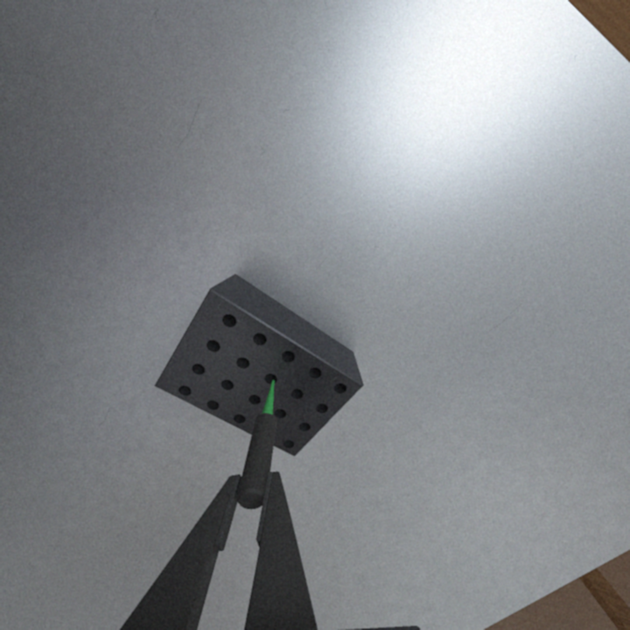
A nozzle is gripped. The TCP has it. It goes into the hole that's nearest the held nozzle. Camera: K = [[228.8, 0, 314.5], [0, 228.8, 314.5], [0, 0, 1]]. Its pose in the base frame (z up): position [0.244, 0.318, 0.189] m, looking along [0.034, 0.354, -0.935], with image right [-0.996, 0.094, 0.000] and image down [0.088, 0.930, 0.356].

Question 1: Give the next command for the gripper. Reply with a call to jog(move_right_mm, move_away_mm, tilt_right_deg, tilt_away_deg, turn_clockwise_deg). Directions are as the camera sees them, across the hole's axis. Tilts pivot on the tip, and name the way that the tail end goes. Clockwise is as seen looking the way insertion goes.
jog(-2.1, 2.3, -3, 1, 0)
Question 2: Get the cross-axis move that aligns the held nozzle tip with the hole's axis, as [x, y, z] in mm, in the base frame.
[2.8, 1.3, 0.0]
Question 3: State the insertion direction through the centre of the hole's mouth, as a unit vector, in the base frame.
[0.00, 0.00, -1.00]
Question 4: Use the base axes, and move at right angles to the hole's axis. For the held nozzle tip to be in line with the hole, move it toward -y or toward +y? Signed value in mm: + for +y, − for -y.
1.3
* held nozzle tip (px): (273, 381)
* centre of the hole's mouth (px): (270, 379)
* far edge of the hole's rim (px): (269, 384)
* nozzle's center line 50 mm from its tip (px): (262, 442)
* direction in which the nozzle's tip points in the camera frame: [-0.06, -0.35, 0.94]
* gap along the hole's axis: 4.5 mm
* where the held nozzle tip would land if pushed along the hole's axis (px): (274, 377)
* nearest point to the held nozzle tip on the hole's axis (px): (269, 382)
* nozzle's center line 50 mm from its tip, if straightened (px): (256, 443)
